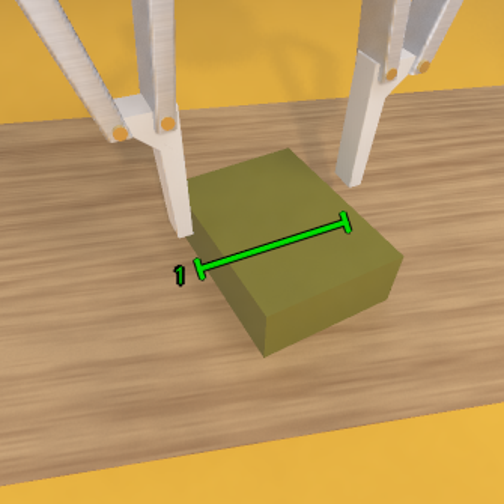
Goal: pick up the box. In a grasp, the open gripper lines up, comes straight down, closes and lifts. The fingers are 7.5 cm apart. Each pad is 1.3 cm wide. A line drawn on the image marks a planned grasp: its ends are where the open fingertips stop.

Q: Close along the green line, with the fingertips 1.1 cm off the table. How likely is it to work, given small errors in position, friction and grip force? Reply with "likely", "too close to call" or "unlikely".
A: likely
